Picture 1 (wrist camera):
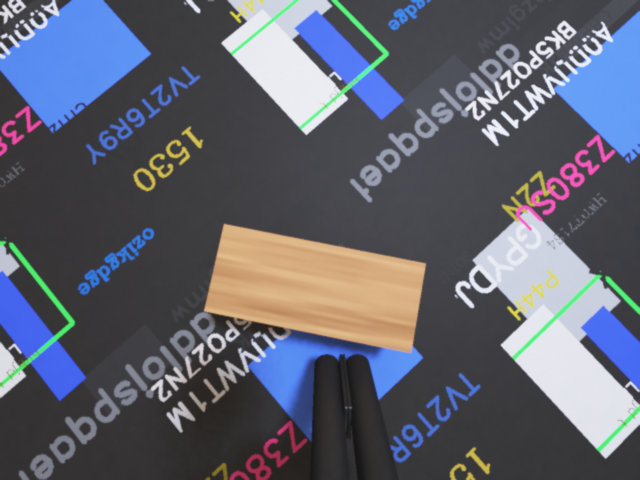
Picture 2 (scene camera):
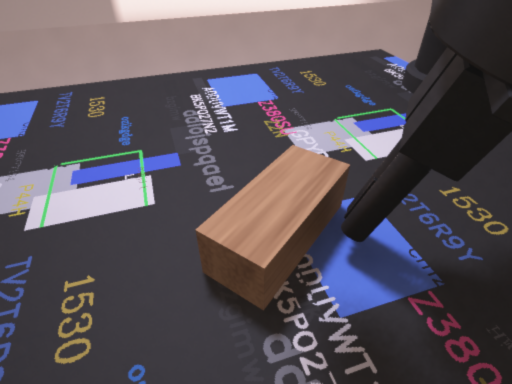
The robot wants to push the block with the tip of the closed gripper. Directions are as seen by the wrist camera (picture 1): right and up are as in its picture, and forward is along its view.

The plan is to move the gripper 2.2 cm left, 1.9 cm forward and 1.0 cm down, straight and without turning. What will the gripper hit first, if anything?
The table
